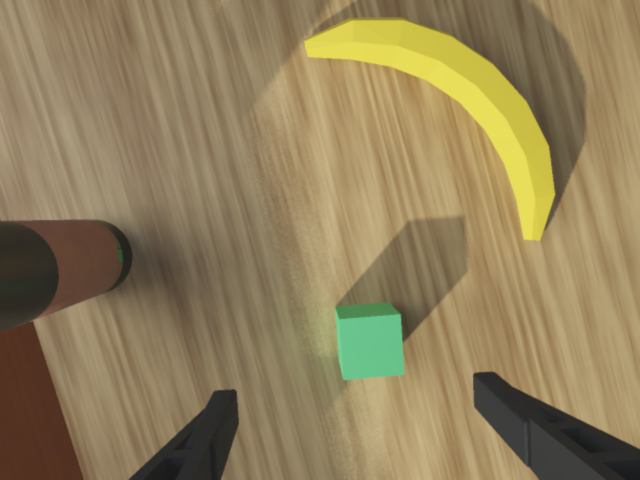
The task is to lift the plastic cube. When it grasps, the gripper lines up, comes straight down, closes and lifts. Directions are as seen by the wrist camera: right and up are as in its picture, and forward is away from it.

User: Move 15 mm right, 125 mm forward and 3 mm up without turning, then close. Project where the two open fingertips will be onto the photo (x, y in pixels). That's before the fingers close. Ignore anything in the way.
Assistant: [300, 325] and [427, 316]

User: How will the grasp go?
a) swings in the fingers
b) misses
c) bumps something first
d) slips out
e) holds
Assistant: e

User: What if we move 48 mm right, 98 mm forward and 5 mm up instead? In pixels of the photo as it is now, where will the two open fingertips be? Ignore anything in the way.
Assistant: [358, 331] and [498, 322]

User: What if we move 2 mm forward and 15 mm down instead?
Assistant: [239, 448] and [471, 431]

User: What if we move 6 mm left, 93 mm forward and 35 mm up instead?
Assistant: [258, 278] and [402, 269]

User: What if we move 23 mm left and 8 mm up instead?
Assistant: [168, 383] and [404, 367]

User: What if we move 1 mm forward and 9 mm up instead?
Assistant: [239, 379] and [471, 363]

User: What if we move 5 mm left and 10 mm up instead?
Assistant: [224, 376] and [459, 360]
